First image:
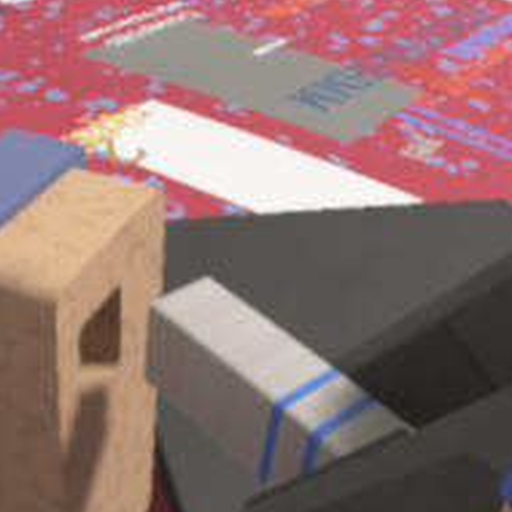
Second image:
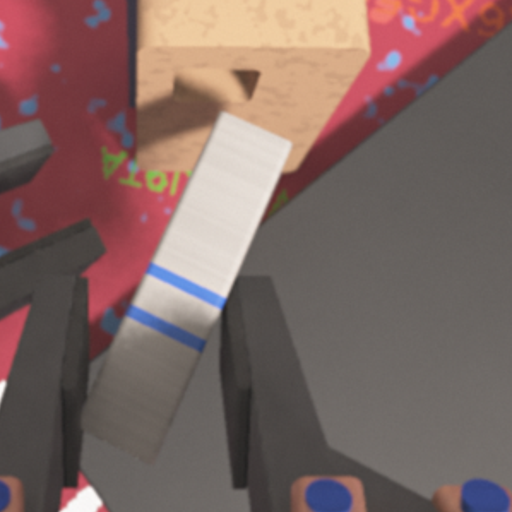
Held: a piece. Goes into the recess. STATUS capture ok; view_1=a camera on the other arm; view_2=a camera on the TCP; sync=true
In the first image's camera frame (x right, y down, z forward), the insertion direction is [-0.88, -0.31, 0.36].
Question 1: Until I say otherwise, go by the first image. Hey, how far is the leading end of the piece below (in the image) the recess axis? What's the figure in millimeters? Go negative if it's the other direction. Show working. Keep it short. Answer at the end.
Tip at (176, 329), recess at (101, 349)
Gap along the axis ≈ 9.3 mm
Pushed straight in, it lands at (117, 311)
Its miss has a component of 41.7 px toward the top of the picture
Scale that way ≈ 7.01 px/mm
Offset = 41.7 / 7.01 = 5.9 mm
So: -5.9
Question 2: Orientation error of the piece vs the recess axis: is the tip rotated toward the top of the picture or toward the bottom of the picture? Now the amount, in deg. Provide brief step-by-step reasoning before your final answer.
Tip at (176, 329)
20 mm back along its center line: (277, 409)
If it were straight, that would be at (311, 372)
The difference has a component of 46.1 px toward the bottom of the picture
At about 7.62 px/mm, that's 46.1 / 7.62 = 6.0 mm
Its rear end leans asin(6.0 / 20) = 17° that way, so its tip points toward the top of the picture
So: Up, 17°
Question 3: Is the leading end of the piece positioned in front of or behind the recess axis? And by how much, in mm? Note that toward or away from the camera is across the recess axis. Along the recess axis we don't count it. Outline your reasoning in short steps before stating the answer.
The first image: tip at (176, 329), recess at (101, 349)
The second image: tip at (251, 138), recess at (214, 86)
Let g be the gap along the axis, d the offset away from the first image's camera, and s the offset downward in the first image
s ≈ -5.9 mm
In the first image it looks 9.1 mm out along the axis: 0.93 g + 0.36 d + 0.01 s = 9.1
In the second image it looks 5.3 mm across the axis (right is positive): 0.7 d - 0.71 s = 5.3
Solving: g = 9.2 mm, d = 1.6 mm
So: Behind, 1.6 mm
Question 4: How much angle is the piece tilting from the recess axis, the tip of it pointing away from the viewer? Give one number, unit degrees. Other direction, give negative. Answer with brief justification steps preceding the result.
If it were straight, the piece would be seen about 73° from end-on
It's seen about 56° from end-on
Its rear end leans 73 - 56 = 17° toward the viewer, so its tip points away from the viewer
So: +17
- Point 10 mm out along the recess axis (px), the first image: (165, 370)
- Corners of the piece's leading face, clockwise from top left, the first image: (148, 303), (210, 275), (201, 352), (143, 382)
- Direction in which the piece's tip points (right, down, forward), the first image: [-0.60, -0.56, 0.58]
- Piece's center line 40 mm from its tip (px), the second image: (134, 400)
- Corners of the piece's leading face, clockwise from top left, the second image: (220, 109), (293, 142), (280, 164), (214, 134)
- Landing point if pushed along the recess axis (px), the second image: (249, 79)
